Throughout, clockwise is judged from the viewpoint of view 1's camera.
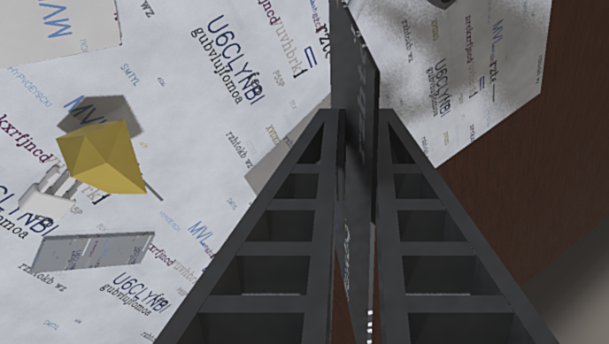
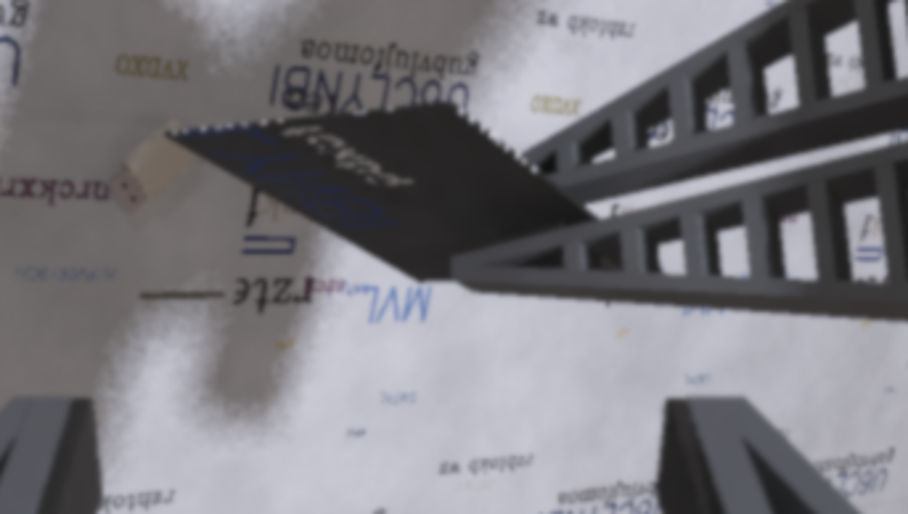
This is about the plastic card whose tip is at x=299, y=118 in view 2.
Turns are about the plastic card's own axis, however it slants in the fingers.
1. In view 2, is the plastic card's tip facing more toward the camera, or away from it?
toward
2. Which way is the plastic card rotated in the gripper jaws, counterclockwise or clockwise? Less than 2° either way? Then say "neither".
counterclockwise
